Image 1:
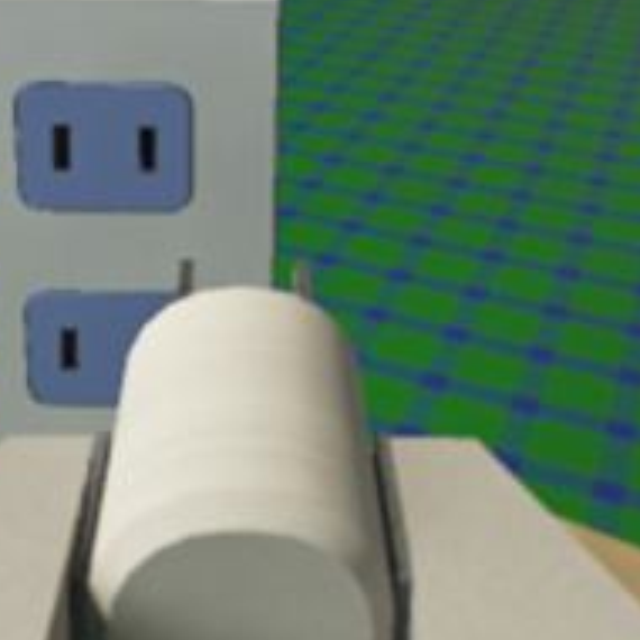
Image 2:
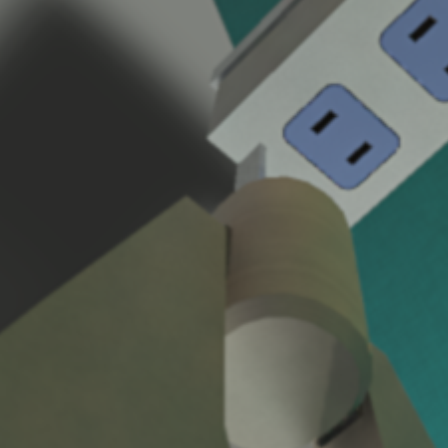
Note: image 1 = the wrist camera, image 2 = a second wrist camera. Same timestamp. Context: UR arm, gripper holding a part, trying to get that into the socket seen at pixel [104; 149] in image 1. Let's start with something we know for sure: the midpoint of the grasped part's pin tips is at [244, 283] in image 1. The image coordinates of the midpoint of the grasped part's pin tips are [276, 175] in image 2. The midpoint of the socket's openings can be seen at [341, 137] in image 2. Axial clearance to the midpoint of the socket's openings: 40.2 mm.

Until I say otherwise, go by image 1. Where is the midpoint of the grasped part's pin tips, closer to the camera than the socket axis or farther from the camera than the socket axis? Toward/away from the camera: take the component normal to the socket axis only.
closer

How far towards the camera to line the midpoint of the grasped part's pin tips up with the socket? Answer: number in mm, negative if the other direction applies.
-5

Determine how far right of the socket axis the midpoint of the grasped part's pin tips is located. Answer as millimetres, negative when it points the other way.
20
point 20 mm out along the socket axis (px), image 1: [85, 212]
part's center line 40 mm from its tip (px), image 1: [240, 553]
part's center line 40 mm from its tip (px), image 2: [275, 333]
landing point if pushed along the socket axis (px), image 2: [277, 91]
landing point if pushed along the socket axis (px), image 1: [246, 138]
